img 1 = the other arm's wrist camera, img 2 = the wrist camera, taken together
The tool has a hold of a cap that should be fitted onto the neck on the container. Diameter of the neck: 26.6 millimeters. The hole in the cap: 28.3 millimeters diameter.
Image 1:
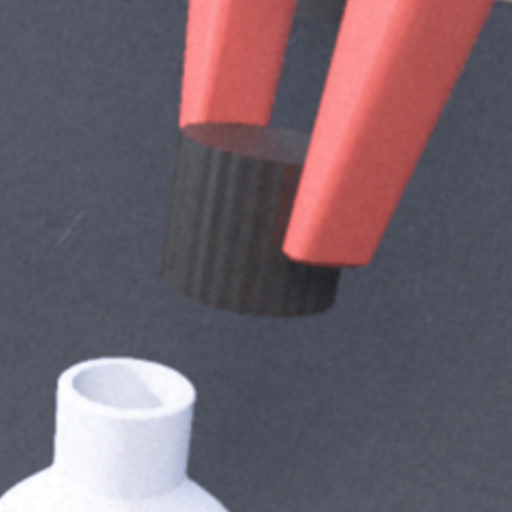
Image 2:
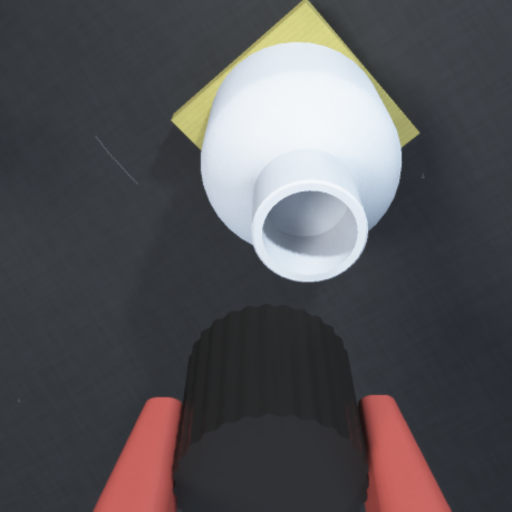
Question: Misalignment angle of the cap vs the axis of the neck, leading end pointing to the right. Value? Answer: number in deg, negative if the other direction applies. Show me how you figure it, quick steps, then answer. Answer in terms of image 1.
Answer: Leading end at (247, 286)
20 mm back along its center line: (265, 178)
If it were straight, that would be at (261, 178)
The difference has a component of 4.4 px to the right
At about 5.64 px/mm, that's 4.4 / 5.64 = 0.8 mm
Its tail end leans asin(0.8 / 20) = 2° that way, so its leading end points to the left
Answer: -2
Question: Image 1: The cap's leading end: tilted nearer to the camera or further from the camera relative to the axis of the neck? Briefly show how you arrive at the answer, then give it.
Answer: If it were straight, the cap would be seen about 71° from end-on
It's seen about 73° from end-on
Its tail end leans 73 - 71 = 2° further from the camera, so its leading end points nearer to the camera
Answer: Nearer
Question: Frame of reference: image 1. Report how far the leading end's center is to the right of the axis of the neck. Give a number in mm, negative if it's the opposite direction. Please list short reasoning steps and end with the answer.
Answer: Leading end at (247, 286), neck at (127, 385)
Gap along the axis ≈ 22.2 mm
Pushed straight on, it lands at (232, 394)
Its miss has a component of 105.7 px to the right
Scale that way ≈ 5.12 px/mm
Offset = 105.7 / 5.12 = 20.6 mm
Answer: 20.6
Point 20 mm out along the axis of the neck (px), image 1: (135, 287)
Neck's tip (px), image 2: (309, 233)
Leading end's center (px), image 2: (268, 368)
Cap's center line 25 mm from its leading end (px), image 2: (271, 480)
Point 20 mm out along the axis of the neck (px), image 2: (316, 285)
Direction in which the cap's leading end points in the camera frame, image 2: [-0.02, -0.38, 0.92]
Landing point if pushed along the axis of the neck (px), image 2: (268, 302)
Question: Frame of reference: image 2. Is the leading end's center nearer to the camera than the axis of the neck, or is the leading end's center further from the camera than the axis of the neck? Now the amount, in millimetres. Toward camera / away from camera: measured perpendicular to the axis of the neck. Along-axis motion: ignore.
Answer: Further, 17.8 mm
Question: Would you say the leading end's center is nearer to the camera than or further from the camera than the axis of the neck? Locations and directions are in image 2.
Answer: Further
